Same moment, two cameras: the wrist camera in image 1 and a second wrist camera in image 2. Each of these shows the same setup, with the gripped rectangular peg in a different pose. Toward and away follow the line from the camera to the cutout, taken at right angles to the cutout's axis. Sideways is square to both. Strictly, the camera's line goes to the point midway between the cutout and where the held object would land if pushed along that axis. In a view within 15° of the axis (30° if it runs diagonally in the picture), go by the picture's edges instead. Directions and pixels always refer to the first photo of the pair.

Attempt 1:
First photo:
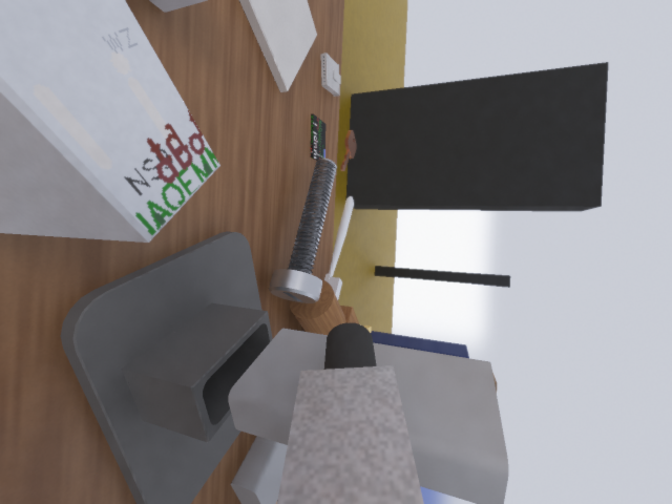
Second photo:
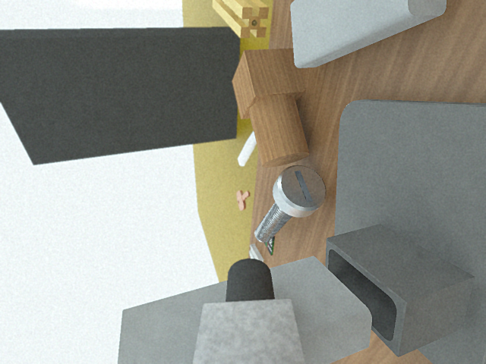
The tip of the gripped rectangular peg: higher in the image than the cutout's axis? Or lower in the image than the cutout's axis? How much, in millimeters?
0 mm

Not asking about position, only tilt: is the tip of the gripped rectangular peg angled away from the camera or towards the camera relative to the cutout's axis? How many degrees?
0°

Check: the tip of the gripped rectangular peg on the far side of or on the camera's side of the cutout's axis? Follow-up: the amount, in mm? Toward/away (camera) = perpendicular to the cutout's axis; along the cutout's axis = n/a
0 mm

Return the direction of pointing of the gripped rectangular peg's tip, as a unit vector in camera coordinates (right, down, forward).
[-0.94, -0.05, 0.33]

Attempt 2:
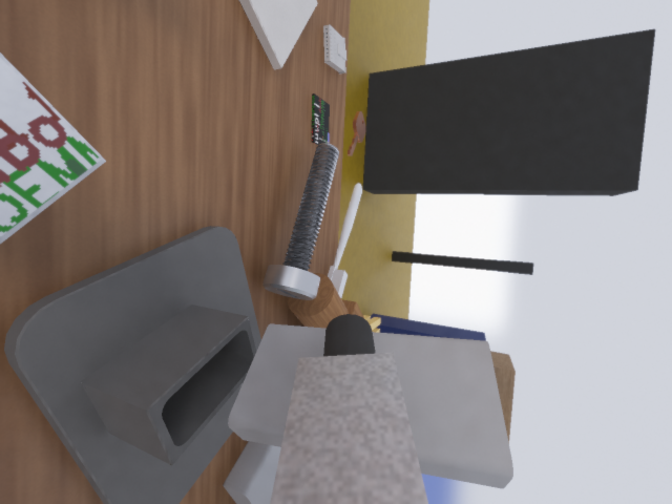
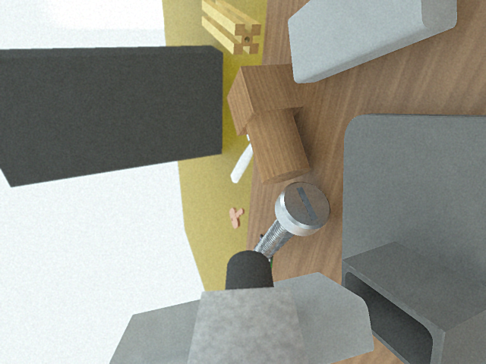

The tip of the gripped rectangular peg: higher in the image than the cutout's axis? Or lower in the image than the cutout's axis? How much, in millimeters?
5 mm higher

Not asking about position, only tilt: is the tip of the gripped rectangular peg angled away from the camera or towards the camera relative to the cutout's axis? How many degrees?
5° towards

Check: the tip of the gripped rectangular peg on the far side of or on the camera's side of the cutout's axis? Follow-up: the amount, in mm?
7 mm to the far side

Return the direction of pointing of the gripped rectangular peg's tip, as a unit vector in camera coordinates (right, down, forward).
[-0.97, 0.00, 0.24]

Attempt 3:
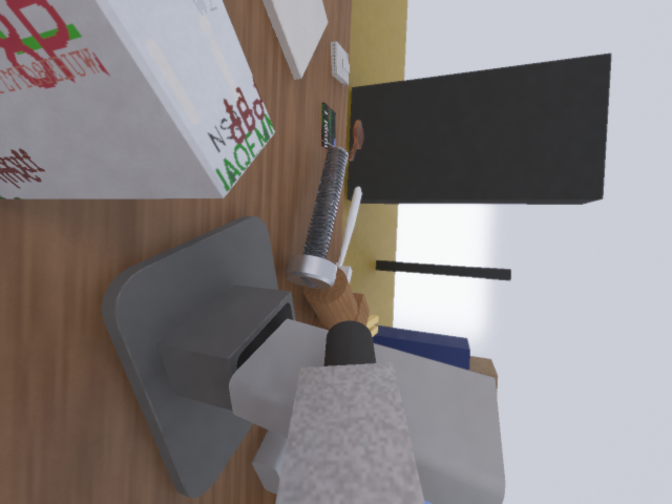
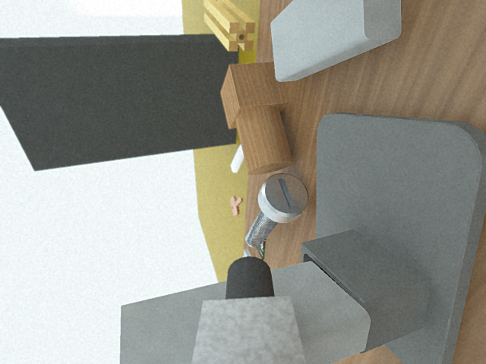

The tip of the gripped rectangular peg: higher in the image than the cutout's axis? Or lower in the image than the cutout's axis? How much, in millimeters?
6 mm lower

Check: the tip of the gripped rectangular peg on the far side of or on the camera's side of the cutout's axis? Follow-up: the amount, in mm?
3 mm to the camera's side

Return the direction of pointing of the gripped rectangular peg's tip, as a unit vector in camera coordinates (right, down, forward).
[-0.93, -0.16, 0.34]

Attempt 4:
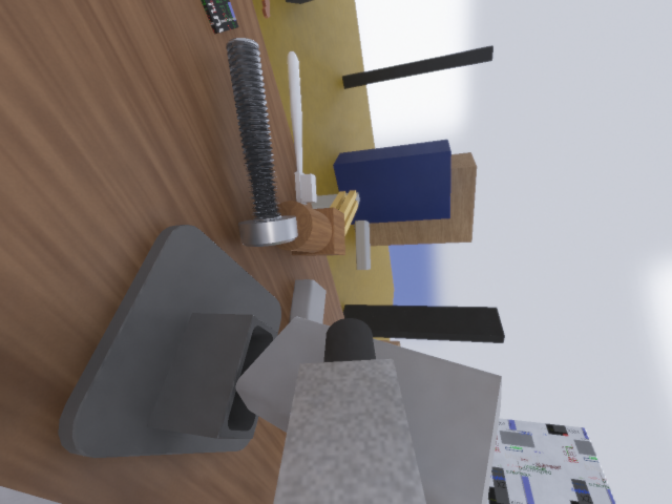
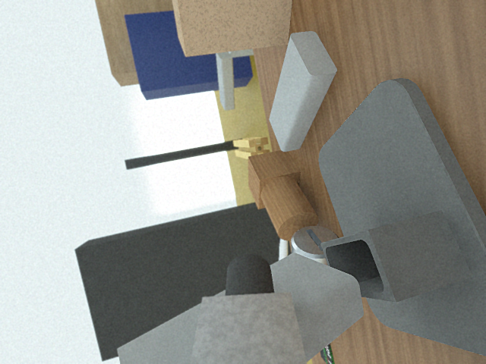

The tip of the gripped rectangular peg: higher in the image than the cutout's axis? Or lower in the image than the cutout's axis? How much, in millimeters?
6 mm higher

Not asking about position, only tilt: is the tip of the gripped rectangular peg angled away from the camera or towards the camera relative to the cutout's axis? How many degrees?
13° away

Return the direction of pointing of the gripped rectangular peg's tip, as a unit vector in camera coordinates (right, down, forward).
[-0.83, -0.08, 0.55]

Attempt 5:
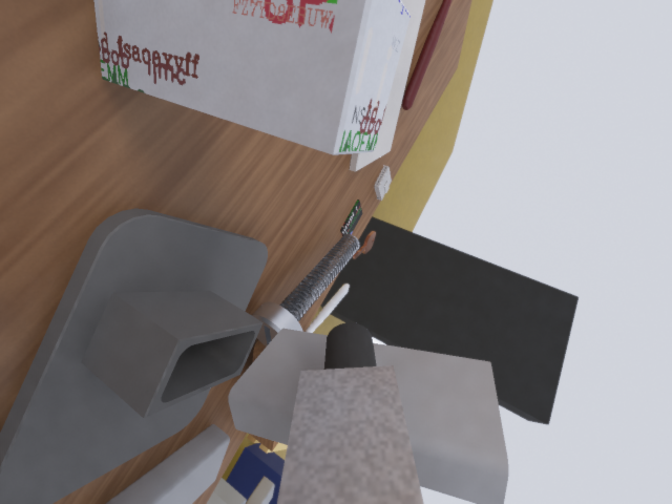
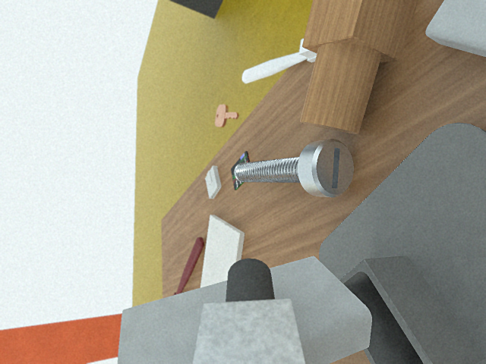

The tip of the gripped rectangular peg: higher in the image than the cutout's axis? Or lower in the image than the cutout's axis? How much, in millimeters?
5 mm higher

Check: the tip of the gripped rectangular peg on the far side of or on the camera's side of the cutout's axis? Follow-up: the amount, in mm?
10 mm to the far side

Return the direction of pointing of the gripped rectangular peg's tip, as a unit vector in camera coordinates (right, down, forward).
[-0.94, -0.05, 0.33]
